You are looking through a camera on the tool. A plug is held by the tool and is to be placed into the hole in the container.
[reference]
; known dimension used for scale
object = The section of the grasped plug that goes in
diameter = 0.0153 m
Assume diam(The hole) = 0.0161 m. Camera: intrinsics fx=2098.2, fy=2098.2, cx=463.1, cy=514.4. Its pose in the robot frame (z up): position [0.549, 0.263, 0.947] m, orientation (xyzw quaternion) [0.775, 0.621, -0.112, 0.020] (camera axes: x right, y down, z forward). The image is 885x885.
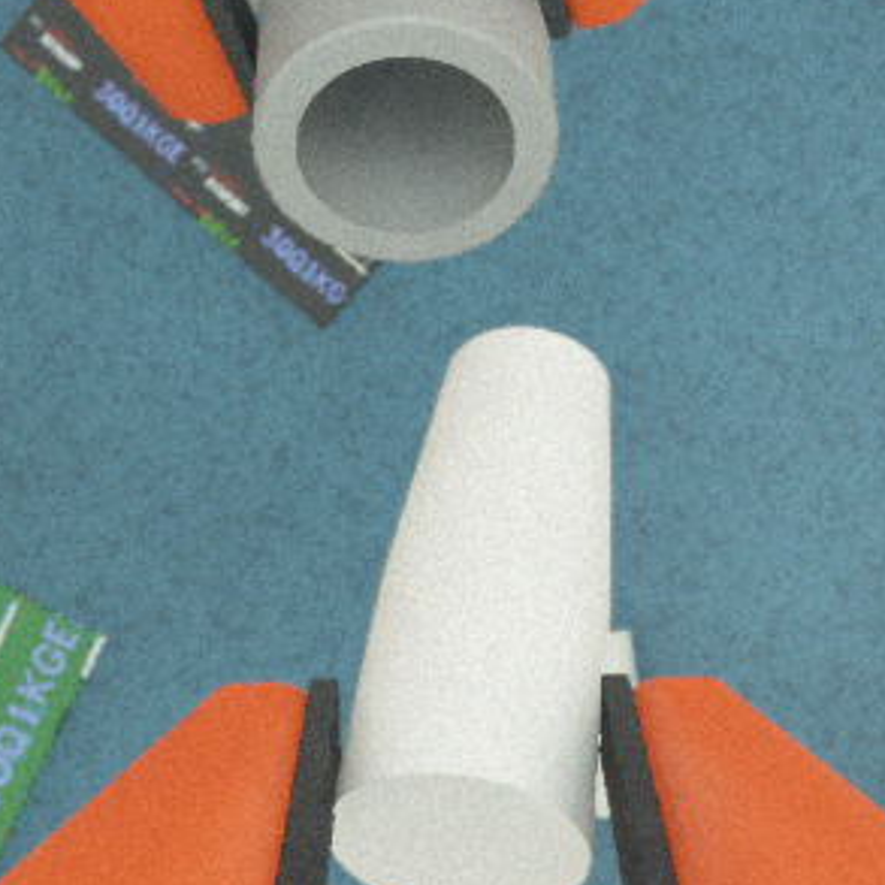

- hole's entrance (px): (405, 148)
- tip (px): (528, 386)
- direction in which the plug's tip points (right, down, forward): [0.13, -0.76, 0.64]
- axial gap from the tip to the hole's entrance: 13.5 mm
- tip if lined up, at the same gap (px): (408, 269)
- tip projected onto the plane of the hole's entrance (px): (519, 265)

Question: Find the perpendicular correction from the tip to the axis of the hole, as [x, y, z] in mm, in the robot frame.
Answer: [-7.7, -5.0, 10.9]

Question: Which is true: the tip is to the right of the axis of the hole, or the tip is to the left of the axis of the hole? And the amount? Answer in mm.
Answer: 8.1 mm right

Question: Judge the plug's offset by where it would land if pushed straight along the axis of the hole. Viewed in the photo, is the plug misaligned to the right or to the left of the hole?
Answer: Right

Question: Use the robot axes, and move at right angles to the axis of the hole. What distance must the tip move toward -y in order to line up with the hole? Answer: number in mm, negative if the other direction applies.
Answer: +5.0

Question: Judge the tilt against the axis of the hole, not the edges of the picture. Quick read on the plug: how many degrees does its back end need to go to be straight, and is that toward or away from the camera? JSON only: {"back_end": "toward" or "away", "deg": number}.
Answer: {"back_end": "toward", "deg": 2}

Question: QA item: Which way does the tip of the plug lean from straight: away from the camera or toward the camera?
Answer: The tip leans 2° toward the camera.

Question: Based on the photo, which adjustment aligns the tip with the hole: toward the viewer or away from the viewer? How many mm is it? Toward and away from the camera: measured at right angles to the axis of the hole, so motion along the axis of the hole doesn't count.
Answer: 11.7 mm toward

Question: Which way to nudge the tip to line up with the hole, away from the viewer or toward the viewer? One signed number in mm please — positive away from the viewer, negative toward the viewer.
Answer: -11.7

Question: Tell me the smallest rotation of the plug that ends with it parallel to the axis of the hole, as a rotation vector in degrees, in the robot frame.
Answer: [-5, 1, 8]

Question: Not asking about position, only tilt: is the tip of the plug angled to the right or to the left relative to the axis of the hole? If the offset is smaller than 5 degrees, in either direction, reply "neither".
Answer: right

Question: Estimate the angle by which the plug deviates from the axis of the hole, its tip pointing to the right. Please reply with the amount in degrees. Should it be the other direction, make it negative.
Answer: +9
